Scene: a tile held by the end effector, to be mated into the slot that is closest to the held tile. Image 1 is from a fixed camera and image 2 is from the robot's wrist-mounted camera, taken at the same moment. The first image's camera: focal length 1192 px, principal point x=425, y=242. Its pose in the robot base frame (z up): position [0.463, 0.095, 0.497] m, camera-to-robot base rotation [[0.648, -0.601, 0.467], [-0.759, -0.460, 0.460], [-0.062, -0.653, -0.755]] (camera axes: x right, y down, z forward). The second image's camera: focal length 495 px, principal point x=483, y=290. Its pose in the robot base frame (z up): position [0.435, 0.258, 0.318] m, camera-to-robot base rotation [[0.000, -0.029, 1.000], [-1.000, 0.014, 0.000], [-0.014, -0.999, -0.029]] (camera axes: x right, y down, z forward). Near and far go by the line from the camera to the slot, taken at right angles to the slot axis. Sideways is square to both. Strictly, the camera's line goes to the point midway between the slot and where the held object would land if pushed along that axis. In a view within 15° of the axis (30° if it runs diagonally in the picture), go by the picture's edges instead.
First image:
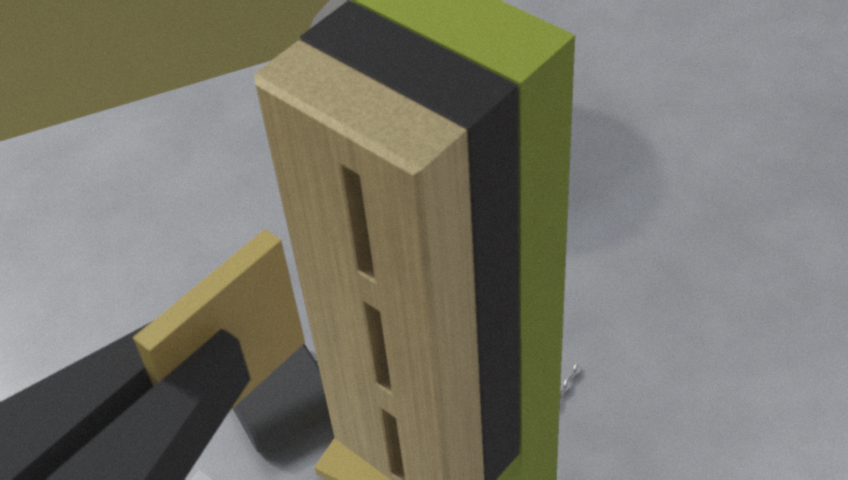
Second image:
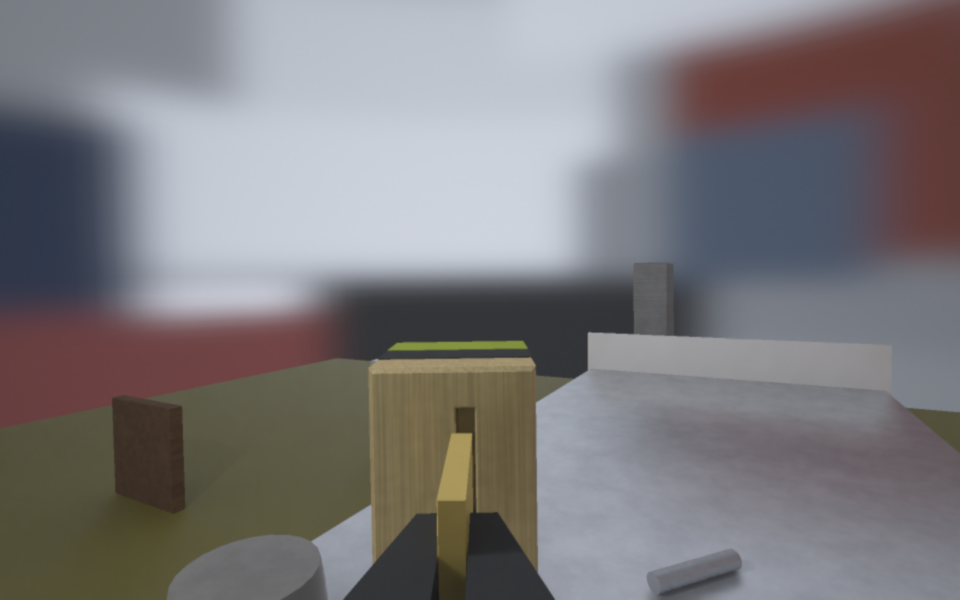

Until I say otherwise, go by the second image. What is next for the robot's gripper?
It's lined up and straight, so slide it straight in.
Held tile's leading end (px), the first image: x=286, y=287
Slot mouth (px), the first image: x=357, y=225
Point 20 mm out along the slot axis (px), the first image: x=307, y=269
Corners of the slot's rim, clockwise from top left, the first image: x=339, y=164, x=358, y=175, x=374, y=282, x=357, y=270
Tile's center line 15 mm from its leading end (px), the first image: x=245, y=322
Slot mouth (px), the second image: x=466, y=470
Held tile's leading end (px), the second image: x=462, y=506
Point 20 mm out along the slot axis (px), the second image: x=463, y=495
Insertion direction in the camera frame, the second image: [0.00, -0.03, 1.00]
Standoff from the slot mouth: 28.3 mm
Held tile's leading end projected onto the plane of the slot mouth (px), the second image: x=466, y=469
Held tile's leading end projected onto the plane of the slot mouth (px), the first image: x=357, y=225

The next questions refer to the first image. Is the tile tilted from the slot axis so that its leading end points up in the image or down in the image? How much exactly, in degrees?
0°

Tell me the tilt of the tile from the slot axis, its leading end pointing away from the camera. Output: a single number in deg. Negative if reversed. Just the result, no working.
0
